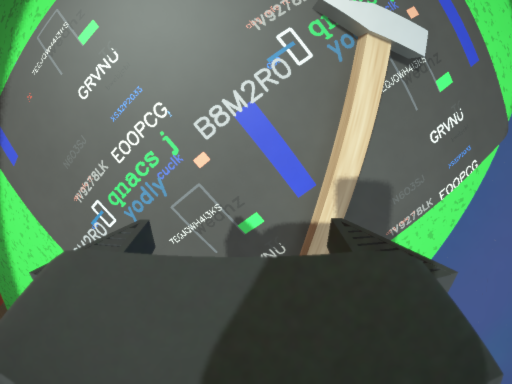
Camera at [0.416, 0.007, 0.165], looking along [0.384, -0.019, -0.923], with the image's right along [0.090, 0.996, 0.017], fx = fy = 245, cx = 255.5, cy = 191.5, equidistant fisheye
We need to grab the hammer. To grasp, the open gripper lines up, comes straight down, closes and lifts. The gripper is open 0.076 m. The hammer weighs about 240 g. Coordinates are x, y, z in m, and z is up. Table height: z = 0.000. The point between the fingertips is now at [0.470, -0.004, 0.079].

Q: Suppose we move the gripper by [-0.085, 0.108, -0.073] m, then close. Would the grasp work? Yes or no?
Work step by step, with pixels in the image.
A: Open fingertips: [339, 40] and [429, 59]
Their height above the table: 0.007 m
Way in: clear.
The fingers overlap it by 0.014 m from their tips.
Width at the pads: 0.047 m
Once gripped, the pads press on it about 10° from head-on.
Weight: about 240 g
Center of mass: [377, 47], 0.010 m horizontally from the middle of where it's gripped
The pads can hold that.
Answer: Yes

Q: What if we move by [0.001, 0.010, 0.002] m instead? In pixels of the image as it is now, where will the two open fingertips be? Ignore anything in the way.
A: [172, 237] and [352, 234]
